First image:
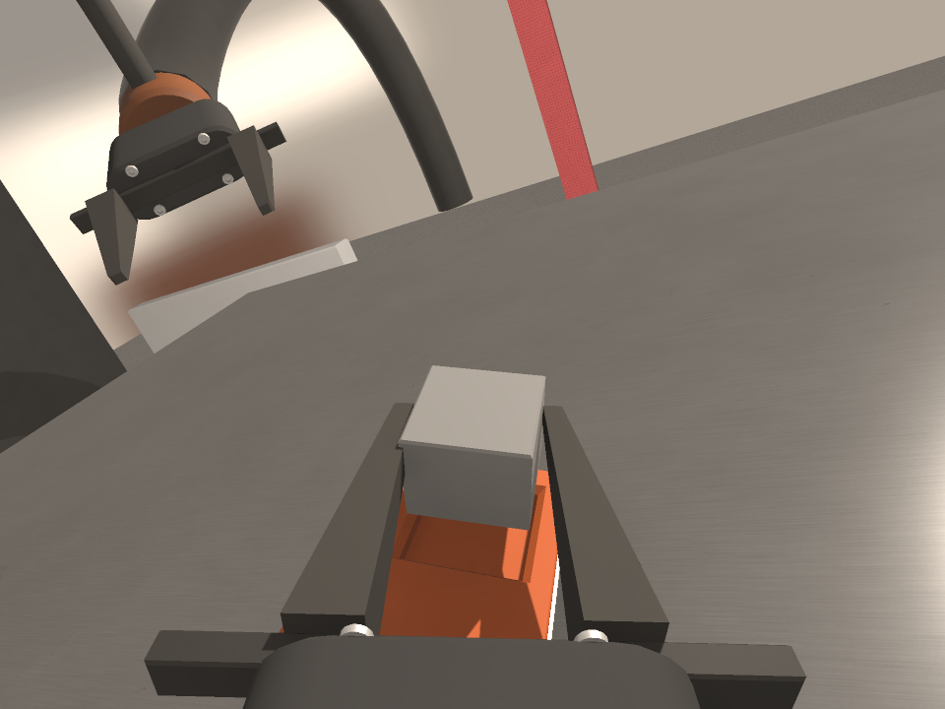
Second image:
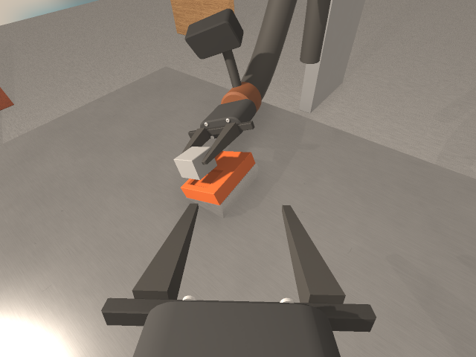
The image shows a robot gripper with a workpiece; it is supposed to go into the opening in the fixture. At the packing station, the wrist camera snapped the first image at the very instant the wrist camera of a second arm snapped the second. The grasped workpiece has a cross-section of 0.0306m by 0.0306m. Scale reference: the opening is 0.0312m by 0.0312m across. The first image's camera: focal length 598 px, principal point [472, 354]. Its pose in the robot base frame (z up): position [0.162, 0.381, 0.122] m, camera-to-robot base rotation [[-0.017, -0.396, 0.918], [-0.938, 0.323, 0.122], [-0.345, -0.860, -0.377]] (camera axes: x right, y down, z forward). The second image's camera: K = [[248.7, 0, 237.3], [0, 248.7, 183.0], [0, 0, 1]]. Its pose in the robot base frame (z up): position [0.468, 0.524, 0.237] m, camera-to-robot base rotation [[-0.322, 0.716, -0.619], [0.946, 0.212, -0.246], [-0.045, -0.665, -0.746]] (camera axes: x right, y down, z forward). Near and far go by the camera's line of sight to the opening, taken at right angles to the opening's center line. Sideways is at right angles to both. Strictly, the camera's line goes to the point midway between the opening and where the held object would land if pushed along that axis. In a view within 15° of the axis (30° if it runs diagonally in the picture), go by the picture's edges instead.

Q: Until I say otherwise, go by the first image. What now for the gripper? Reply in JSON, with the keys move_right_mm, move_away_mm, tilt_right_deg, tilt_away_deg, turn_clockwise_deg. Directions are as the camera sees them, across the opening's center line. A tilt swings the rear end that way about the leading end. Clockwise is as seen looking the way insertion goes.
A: {"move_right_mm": -1.2, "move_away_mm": -4.6, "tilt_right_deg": 2, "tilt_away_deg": 6, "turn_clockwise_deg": 1}
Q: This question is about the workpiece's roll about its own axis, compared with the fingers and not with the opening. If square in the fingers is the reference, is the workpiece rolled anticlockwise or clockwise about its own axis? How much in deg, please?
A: Clockwise, 10°
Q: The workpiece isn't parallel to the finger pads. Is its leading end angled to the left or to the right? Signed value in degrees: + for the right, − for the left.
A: 2
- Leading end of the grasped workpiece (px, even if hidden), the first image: [478, 478]
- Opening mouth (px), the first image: [473, 519]
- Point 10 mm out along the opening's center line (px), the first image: [473, 490]
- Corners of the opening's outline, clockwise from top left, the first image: [432, 473], [538, 489], [522, 575], [398, 552]
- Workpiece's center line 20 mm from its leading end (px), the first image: [477, 420]
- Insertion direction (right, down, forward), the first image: [-0.01, 0.88, 0.48]
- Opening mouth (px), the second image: [206, 176]
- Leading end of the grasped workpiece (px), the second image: [199, 171]
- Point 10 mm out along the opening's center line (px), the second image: [202, 169]
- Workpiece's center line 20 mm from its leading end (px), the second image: [193, 156]
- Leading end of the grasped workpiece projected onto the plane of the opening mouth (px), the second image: [203, 178]
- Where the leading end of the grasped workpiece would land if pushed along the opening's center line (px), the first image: [477, 507]
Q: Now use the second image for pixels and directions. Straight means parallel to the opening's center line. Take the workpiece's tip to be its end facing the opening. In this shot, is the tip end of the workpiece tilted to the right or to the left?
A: It's tilted to the left.
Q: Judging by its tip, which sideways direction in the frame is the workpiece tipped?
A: Left
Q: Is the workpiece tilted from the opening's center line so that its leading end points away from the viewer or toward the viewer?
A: Toward
